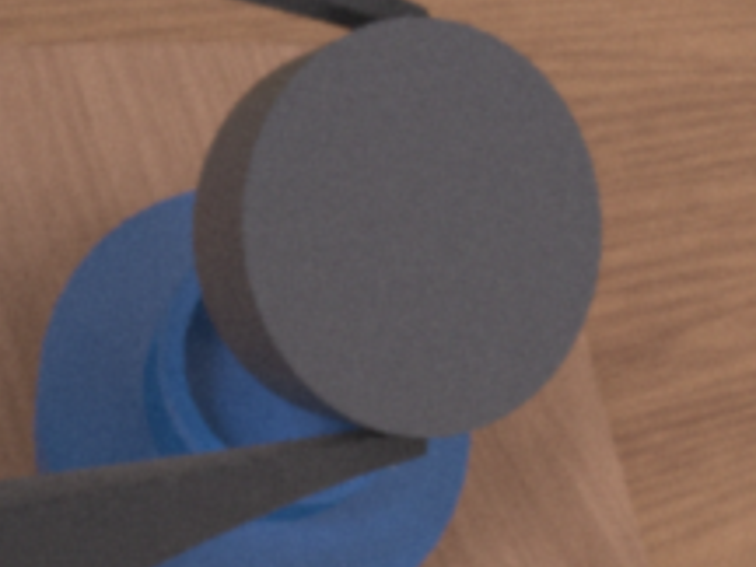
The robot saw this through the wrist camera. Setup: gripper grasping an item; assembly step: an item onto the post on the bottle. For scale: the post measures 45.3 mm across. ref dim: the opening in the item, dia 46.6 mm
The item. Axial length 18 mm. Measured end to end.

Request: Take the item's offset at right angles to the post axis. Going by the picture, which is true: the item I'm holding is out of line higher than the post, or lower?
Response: higher

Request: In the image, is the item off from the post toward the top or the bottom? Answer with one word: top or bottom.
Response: top

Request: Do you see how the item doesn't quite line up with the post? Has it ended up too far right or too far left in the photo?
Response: It's ended up too far left.

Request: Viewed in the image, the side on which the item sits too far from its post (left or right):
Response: Left

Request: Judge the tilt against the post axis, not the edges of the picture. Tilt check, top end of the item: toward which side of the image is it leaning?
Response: Right

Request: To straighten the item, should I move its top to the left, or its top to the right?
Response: Top to the left

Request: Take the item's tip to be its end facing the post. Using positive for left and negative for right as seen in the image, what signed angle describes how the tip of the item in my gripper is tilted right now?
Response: 12°

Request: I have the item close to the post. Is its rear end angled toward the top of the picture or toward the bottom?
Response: Bottom

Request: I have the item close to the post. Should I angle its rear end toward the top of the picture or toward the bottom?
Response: Top
